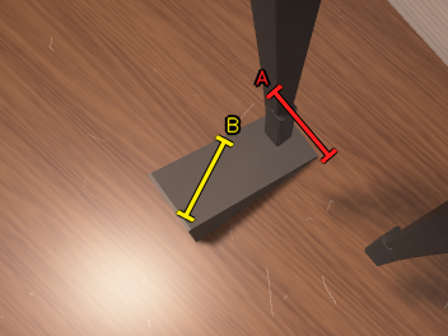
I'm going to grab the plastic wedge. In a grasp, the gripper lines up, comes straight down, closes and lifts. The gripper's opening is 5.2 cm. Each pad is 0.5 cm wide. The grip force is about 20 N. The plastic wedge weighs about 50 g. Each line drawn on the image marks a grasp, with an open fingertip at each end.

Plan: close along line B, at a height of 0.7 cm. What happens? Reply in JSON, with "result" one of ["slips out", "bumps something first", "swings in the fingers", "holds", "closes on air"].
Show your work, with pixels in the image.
Open fingertips: (185, 216) and (224, 141)
Way in: a finger hits the plastic wedge at (172, 204).
Answer: {"result": "bumps something first"}
